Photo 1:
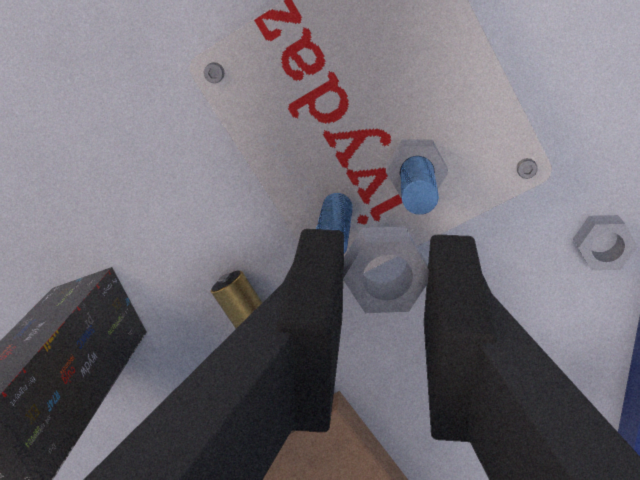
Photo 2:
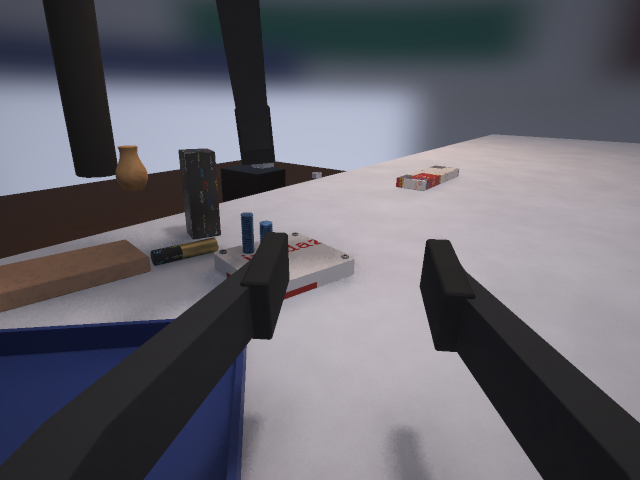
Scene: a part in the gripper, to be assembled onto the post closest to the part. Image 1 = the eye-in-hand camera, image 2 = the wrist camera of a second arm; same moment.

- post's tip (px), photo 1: [420, 198]
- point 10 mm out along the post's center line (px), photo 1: [422, 214]
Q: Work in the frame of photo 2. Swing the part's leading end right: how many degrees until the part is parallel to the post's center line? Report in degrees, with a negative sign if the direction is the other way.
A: -0.3
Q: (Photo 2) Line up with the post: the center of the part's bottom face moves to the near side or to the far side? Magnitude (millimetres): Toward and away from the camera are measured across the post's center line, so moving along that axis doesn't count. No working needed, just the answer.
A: 7.6 mm to the near side
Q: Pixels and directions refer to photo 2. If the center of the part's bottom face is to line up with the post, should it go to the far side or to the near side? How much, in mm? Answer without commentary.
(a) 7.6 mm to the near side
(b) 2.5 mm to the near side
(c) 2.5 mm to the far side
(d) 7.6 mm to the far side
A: a
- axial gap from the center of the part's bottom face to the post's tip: 32.6 mm
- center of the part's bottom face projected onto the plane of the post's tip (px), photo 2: [264, 218]
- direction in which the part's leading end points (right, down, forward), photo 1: [-0.04, -0.38, 0.92]
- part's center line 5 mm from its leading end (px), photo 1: [386, 273]
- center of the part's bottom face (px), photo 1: [382, 261]
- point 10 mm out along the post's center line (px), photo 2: [265, 206]
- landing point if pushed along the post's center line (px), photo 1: [384, 200]
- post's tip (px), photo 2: [265, 222]
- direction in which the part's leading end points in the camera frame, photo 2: [-0.03, 0.89, 0.46]
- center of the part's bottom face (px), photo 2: [262, 165]
